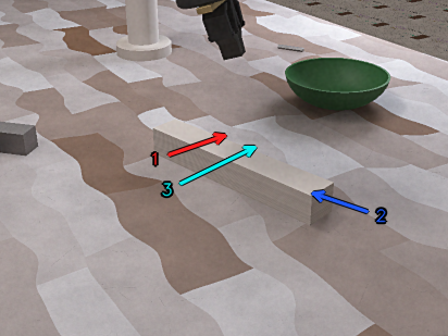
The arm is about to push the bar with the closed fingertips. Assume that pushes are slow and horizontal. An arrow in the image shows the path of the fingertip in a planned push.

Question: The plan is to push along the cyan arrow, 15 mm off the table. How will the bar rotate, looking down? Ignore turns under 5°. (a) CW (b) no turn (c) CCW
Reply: a
